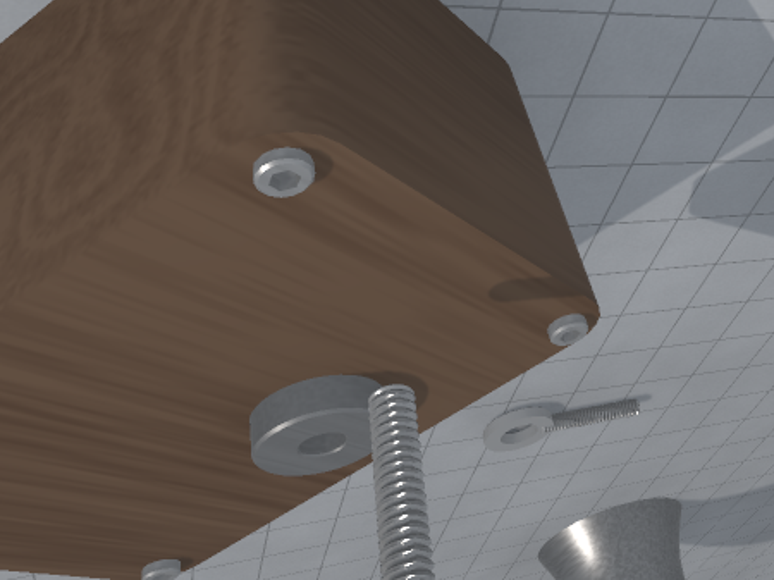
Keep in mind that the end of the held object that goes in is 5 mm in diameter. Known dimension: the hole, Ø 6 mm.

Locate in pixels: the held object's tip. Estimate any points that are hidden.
[391, 396]
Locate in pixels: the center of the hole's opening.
[322, 445]
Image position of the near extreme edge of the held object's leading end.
[390, 383]
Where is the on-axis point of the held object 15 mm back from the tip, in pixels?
[404, 542]
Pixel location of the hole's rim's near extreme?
[320, 435]
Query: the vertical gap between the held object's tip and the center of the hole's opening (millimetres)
7 mm
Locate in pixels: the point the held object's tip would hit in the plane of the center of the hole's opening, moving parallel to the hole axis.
[380, 334]
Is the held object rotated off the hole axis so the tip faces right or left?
right
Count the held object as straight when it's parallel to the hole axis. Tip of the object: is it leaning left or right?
Right.
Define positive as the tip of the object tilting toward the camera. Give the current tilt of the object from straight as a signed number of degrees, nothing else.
-5
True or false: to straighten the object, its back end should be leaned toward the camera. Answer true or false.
false
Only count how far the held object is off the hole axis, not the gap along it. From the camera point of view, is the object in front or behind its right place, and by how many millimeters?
In front, 24 mm
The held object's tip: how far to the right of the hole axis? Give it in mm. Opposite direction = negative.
8
